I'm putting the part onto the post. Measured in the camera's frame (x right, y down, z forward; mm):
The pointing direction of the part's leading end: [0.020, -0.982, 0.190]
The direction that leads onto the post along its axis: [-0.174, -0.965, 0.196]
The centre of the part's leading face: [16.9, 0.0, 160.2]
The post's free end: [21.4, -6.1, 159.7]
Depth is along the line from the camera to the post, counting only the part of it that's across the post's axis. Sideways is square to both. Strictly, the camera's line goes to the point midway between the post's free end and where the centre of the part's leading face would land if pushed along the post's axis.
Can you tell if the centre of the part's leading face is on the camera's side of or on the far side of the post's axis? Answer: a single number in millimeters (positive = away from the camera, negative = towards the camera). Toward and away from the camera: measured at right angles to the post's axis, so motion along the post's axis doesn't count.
0.9

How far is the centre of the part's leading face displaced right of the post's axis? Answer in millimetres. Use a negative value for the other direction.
-5.6

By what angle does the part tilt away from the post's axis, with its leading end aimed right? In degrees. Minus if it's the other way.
11
